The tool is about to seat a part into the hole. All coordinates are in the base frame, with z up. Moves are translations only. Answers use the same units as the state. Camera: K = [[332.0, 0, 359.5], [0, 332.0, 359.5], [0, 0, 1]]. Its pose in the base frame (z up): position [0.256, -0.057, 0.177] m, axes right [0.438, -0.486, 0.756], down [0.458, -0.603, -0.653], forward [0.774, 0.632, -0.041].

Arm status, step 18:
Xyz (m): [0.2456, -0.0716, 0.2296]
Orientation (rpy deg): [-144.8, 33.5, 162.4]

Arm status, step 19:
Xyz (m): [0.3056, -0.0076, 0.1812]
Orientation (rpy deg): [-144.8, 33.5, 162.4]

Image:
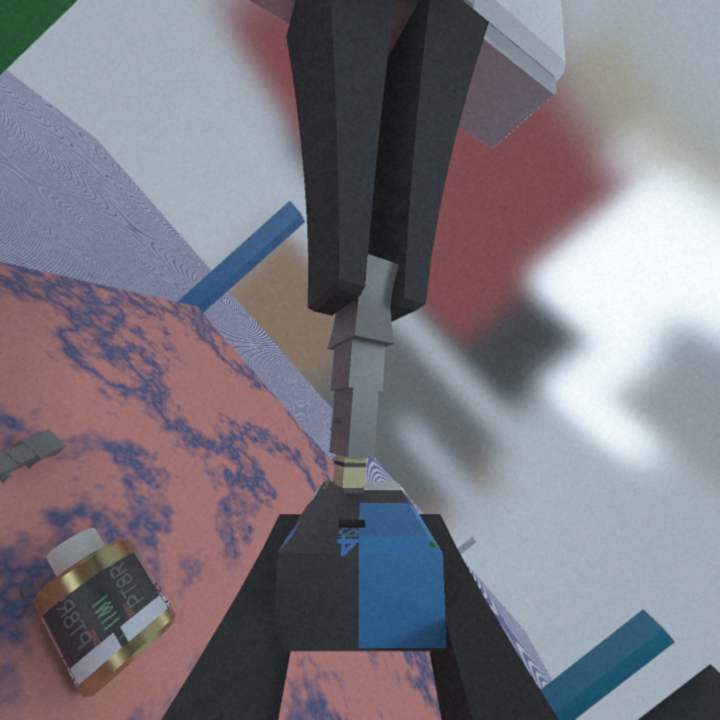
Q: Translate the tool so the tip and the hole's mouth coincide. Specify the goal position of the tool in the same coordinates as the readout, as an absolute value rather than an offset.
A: [0.3095, -0.0120, 0.1768]
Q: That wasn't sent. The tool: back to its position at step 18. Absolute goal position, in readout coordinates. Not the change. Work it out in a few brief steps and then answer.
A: Now at [0.3056, -0.0076, 0.1812]
Move by [-0.0600, -0.0640, 0.0484]
x: 0.3056 - 0.0600 = 0.2456
y: -0.0076 - 0.0640 = -0.0716
z: 0.1812 + 0.0484 = 0.2296
=> [0.2456, -0.0716, 0.2296]
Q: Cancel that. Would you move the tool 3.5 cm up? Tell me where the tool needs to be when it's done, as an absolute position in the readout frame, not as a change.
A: [0.3056, -0.0076, 0.2162]
